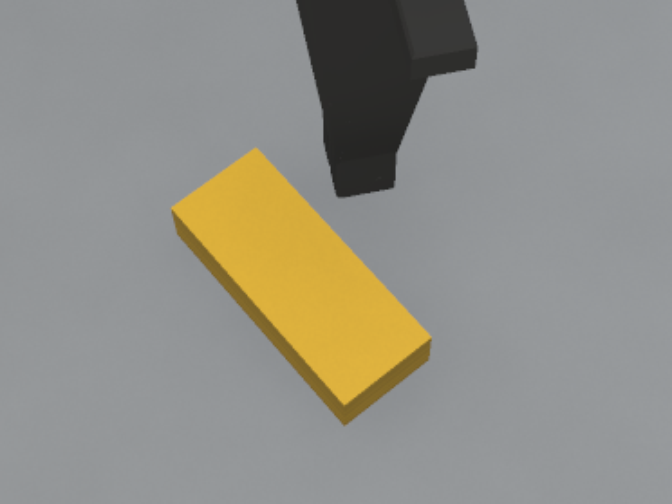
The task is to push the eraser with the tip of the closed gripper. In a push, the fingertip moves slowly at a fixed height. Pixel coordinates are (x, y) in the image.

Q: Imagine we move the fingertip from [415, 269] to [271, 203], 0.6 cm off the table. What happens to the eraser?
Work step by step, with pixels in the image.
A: In the image, it goes mostly left.
The center of mass is at [299, 283].
The push's line passes above the center of mass.
Pushing left, above the center of mass, turns it counterclockwise.
Answer: It slides, and turns counterclockwise by about 10° (seen from above).
